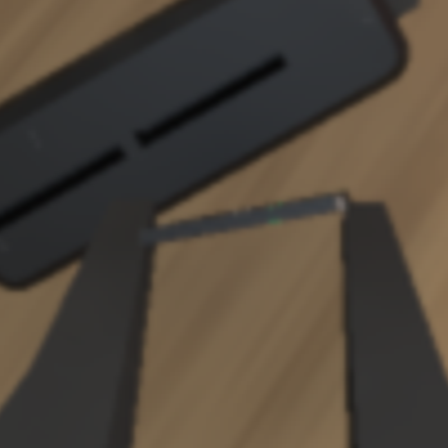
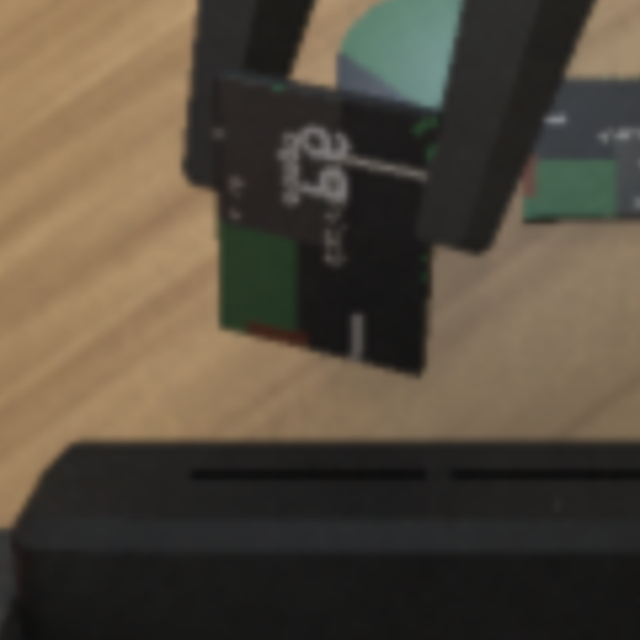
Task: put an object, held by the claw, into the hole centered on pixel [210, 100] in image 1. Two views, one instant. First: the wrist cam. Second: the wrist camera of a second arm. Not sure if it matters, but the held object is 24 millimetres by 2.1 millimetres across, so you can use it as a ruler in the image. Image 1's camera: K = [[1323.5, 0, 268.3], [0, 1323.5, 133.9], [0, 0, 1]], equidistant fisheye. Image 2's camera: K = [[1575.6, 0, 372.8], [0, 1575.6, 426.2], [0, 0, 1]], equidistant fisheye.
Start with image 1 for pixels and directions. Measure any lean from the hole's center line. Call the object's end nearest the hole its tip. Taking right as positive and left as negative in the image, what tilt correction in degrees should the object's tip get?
-11°
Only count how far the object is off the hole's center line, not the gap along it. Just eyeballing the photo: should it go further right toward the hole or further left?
It should go further left.
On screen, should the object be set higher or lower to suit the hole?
higher
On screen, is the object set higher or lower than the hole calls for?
lower
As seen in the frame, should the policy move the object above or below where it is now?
Above
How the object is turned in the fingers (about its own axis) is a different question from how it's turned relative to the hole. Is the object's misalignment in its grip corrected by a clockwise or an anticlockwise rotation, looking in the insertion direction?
Clockwise
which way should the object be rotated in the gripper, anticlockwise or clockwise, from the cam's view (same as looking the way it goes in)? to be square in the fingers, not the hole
clockwise
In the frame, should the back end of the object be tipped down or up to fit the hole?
down
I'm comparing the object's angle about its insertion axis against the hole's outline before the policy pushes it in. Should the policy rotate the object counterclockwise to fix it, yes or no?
Yes.
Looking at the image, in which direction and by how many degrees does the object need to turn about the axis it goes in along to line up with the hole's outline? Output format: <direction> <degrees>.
counterclockwise 19
